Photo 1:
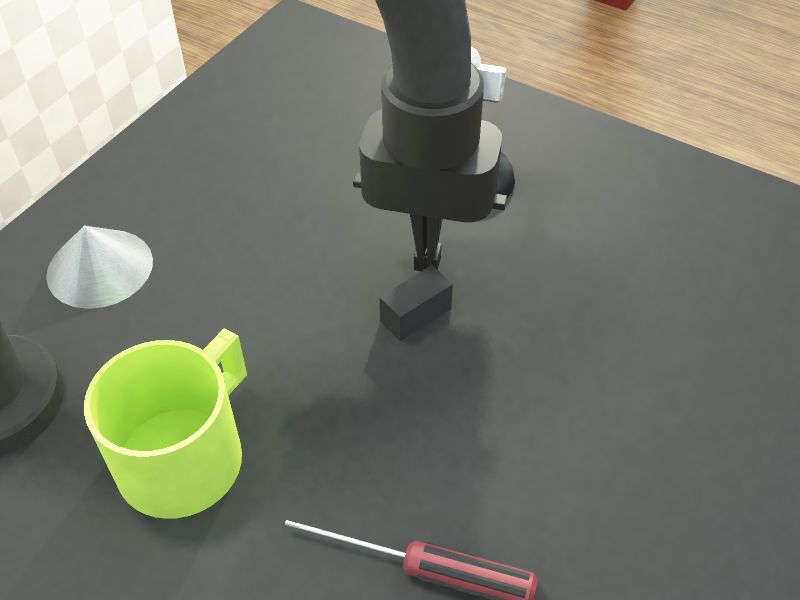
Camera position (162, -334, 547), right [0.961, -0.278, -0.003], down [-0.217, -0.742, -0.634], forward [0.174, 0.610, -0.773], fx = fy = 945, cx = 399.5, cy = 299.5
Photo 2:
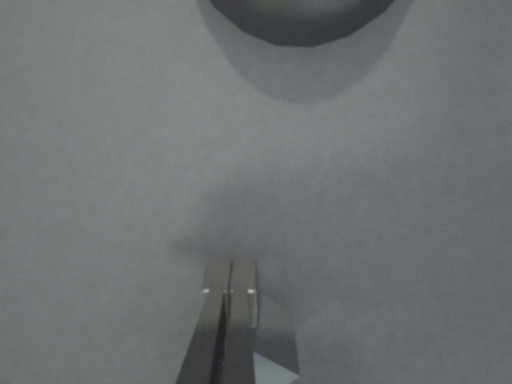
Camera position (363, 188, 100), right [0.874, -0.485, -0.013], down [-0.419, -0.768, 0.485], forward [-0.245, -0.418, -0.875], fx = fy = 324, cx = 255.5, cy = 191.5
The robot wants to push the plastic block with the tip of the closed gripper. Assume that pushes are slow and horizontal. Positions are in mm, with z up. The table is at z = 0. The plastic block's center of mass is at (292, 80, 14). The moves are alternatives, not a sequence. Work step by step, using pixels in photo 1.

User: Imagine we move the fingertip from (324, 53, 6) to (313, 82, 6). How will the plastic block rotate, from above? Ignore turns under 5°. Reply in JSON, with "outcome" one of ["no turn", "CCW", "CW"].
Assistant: Center of mass: (416, 303)
Path: (468, 327) to (441, 301)
Looking along the push, its line passes 20 mm right of the center of mass.
Pushing on the right turns it counterclockwise.
Answer: {"outcome": "CCW"}

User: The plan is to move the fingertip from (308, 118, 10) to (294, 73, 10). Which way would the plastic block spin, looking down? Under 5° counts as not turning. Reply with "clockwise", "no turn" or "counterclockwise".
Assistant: Center of mass: (416, 303)
Path: (421, 264) to (420, 313)
Looking along the push, its line passes 4 mm left of the center of mass.
The fingertip meets that side 40° from head-on, so it slides along it, and the force ends up left of the center of mass.
That turns it clockwise.
Answer: clockwise

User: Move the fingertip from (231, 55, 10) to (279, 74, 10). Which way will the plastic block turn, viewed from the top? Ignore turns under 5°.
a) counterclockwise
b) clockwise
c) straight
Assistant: Center of mass: (416, 303)
Path: (342, 352) to (400, 316)
The line of the push goes through the center of mass.
That leaves almost no lever to turn it.
Answer: c

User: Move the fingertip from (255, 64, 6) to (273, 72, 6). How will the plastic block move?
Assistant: Center of mass: (416, 303)
Path: (372, 337) to (393, 324)
The line of the push goes through the center of mass.
That leaves almost no lever to turn it.
Answer: It slides along with almost no turn.
